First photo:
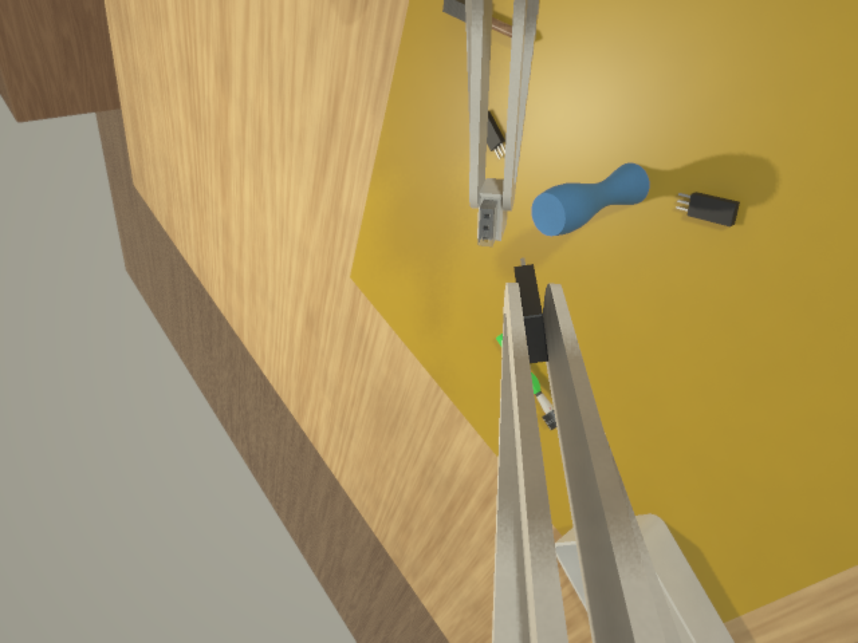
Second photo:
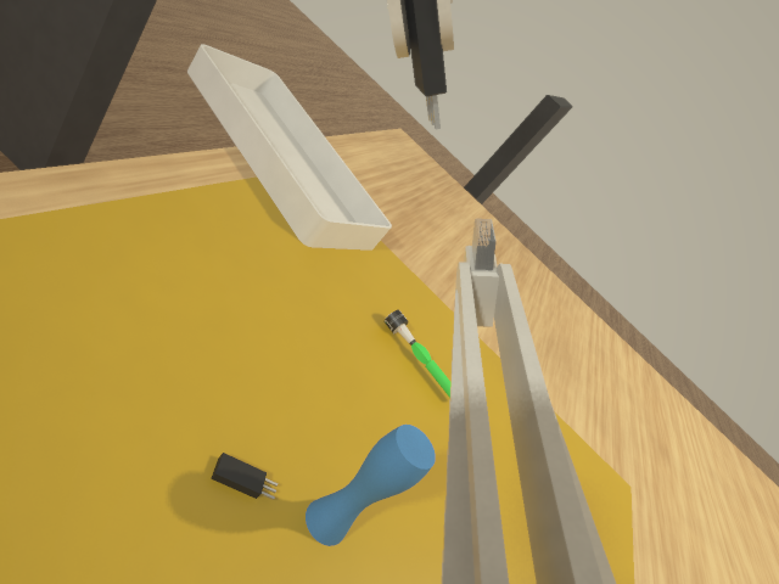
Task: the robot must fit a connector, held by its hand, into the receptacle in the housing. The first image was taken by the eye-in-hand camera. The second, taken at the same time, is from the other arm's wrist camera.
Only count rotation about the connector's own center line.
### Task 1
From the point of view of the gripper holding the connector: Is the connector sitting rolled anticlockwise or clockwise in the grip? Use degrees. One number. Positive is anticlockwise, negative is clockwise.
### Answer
11
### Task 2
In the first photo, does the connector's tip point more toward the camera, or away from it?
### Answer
Away
